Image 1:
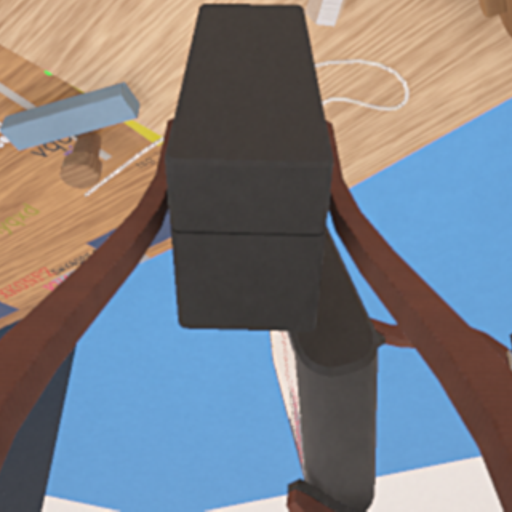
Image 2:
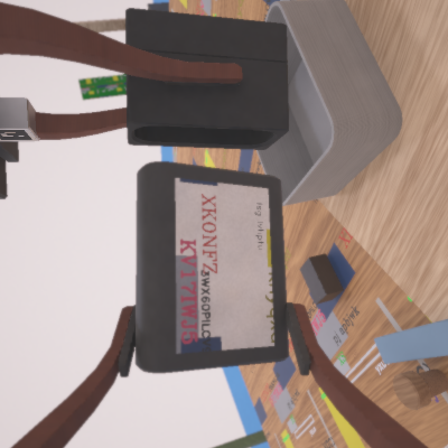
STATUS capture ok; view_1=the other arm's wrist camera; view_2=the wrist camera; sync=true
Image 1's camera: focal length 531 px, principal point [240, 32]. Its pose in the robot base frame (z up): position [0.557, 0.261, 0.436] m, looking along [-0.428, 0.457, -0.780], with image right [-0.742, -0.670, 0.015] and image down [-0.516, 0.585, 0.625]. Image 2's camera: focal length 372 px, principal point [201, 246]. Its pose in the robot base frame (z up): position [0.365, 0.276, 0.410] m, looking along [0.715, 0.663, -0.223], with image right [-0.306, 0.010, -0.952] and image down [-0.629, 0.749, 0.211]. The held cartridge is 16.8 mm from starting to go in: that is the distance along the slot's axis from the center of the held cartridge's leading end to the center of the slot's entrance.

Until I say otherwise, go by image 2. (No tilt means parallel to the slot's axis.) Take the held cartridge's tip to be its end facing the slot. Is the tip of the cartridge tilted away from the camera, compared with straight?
Yes
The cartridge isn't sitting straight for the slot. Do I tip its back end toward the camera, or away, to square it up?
Away
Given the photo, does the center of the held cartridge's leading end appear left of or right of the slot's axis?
Right
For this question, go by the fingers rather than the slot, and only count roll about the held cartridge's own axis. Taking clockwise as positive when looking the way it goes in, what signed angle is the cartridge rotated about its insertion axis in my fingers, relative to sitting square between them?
25°
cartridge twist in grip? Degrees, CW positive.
+25°
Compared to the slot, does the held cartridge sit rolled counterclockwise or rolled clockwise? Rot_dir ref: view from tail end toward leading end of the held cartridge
Clockwise
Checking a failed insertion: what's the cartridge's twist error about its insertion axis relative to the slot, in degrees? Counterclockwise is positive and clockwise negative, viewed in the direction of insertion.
-13°
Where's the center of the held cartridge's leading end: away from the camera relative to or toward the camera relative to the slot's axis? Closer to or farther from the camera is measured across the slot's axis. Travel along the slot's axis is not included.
Toward
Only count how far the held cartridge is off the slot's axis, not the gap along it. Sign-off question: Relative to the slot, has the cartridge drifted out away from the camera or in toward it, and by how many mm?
In toward the camera, 14 mm
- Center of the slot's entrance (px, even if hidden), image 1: [248, 211]
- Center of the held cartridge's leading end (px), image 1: [309, 268]
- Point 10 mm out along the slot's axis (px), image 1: [248, 243]
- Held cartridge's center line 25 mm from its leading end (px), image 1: [313, 338]
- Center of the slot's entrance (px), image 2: [205, 138]
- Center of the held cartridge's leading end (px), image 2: [212, 175]
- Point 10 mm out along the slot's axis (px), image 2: [205, 165]
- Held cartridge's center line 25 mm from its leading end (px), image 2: [213, 252]
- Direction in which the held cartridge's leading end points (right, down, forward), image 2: [-0.02, -0.99, 0.13]
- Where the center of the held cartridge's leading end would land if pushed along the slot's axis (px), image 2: [211, 124]
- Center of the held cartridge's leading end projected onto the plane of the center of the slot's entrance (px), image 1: [314, 215]
